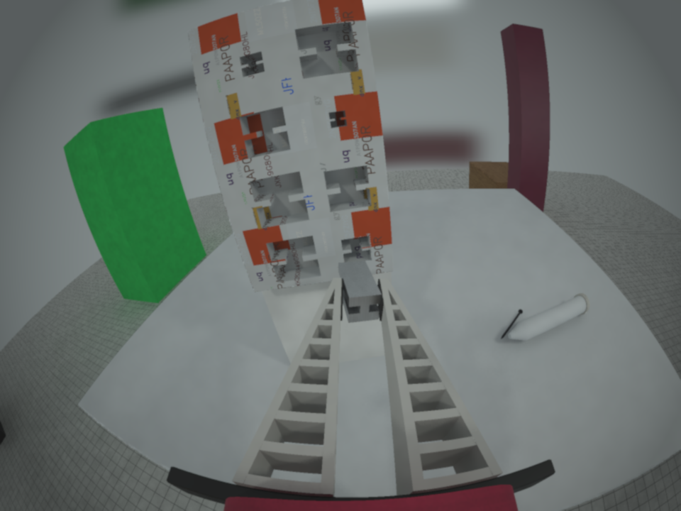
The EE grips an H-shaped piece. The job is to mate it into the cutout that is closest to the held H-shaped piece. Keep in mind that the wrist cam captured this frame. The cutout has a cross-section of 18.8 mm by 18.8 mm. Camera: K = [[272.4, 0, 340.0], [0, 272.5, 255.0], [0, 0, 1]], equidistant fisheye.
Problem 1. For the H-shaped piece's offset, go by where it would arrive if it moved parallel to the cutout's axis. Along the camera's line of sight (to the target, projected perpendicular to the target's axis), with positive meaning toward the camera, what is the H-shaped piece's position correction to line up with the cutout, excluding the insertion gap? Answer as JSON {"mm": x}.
{"mm": 3}
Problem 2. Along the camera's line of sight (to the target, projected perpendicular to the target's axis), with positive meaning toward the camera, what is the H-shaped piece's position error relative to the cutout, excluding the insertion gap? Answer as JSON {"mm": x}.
{"mm": -3}
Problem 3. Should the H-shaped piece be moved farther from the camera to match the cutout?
No
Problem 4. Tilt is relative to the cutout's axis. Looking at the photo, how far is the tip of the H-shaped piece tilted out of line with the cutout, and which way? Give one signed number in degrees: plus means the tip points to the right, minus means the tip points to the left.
-6°
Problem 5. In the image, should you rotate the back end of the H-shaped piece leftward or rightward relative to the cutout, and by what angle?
Leftward, 6°
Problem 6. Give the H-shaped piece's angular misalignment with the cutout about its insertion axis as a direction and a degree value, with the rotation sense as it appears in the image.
clockwise 9 deg
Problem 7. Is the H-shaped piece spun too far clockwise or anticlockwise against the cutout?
clockwise
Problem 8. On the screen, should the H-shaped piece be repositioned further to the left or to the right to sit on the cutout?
It should be repositioned further to the right.
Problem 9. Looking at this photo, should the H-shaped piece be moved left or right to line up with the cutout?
It should be moved right.
